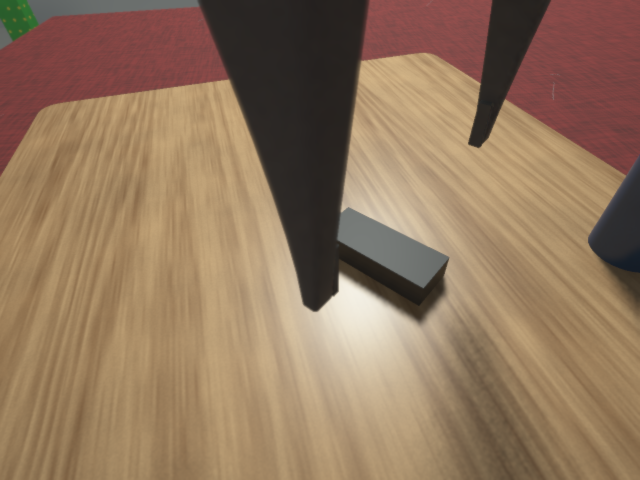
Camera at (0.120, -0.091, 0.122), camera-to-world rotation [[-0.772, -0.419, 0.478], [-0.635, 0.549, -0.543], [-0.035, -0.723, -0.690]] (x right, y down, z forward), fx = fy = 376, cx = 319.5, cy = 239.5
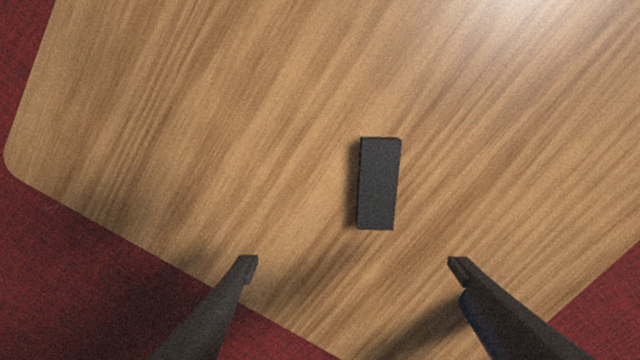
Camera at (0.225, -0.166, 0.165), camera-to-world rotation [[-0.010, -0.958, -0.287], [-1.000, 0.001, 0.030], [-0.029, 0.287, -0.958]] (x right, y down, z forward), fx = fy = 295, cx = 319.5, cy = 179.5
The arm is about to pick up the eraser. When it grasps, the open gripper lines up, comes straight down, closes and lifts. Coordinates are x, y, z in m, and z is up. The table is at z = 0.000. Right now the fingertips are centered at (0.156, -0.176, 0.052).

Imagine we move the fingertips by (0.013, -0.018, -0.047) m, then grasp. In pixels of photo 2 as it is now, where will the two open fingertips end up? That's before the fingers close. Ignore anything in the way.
(307, 194) and (451, 194)

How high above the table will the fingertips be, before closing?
0.005 m

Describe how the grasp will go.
It's held firmly, and lifts cleanly.
